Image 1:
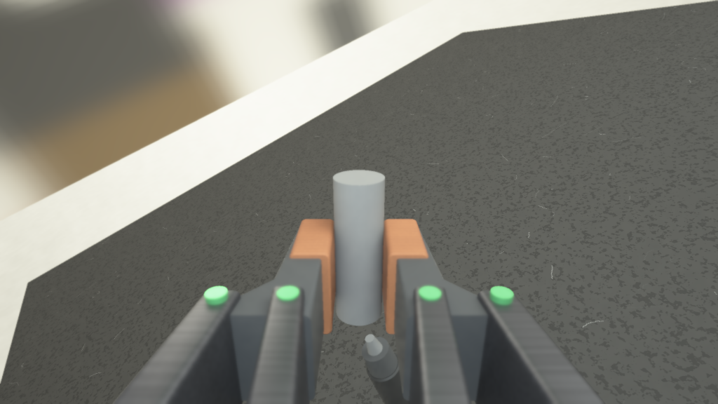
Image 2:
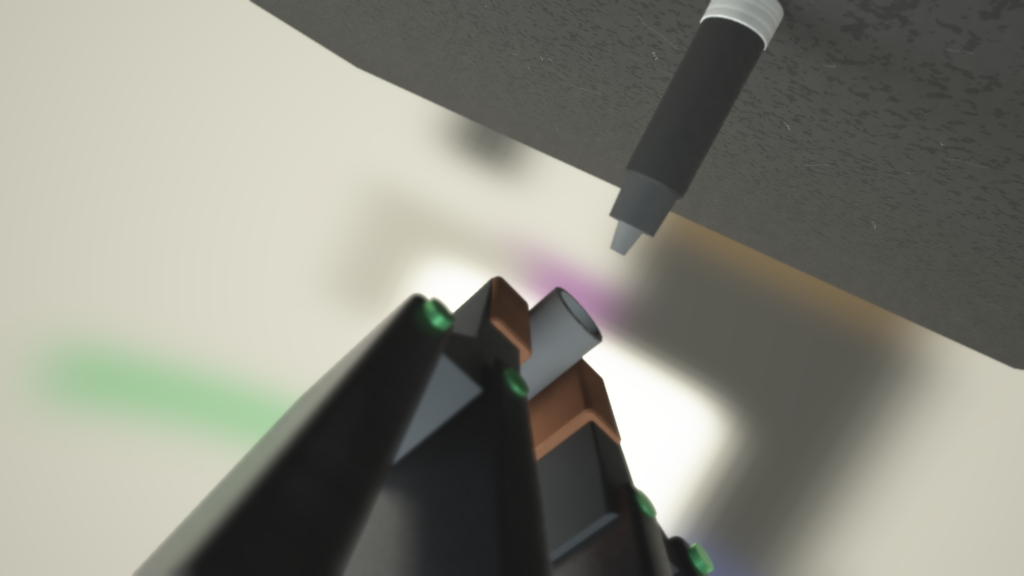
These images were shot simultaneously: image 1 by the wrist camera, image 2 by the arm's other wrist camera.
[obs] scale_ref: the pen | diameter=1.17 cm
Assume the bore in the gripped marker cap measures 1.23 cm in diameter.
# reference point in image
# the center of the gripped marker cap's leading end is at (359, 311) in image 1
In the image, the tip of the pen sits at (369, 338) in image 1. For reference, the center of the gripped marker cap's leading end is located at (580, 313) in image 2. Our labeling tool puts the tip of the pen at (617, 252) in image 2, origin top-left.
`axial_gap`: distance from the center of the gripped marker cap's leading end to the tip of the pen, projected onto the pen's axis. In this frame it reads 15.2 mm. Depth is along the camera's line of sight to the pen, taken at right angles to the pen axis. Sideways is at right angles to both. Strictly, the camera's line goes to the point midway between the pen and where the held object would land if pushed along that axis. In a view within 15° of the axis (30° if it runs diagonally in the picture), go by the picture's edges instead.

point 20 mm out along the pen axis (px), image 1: (350, 300)
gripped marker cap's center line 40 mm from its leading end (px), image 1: (359, 201)
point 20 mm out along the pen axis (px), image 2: (573, 333)
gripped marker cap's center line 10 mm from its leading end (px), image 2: (545, 341)
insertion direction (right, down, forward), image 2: [0.45, -0.88, -0.15]
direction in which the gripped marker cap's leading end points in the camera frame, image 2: [0.73, -0.64, -0.24]
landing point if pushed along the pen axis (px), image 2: (613, 250)
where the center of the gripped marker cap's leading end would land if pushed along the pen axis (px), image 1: (373, 340)

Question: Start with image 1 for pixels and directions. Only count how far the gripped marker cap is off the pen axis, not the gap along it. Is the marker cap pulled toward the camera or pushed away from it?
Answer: pulled

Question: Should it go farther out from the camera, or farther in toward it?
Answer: Farther out from the camera, 1.6 mm.

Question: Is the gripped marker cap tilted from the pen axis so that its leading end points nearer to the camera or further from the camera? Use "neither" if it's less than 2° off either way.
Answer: nearer

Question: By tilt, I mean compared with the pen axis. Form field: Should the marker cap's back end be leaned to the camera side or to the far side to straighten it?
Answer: The back end should be leaned 3.6° to the camera side.

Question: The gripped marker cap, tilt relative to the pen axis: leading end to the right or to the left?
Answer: left

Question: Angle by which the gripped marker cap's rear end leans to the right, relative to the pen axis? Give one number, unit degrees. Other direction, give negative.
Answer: 21.9

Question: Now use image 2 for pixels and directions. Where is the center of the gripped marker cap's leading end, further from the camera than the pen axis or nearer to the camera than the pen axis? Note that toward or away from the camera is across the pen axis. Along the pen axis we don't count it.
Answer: nearer
